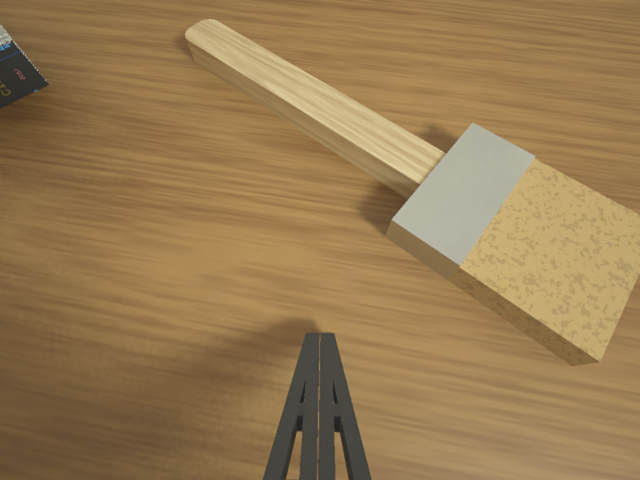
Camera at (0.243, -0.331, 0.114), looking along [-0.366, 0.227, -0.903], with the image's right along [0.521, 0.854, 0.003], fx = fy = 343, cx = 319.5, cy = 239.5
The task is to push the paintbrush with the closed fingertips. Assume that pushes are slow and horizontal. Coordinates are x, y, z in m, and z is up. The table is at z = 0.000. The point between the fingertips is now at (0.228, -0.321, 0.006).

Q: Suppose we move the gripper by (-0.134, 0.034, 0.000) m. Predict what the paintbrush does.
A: It slides, and turns clockwise by about 5° (seen from above).
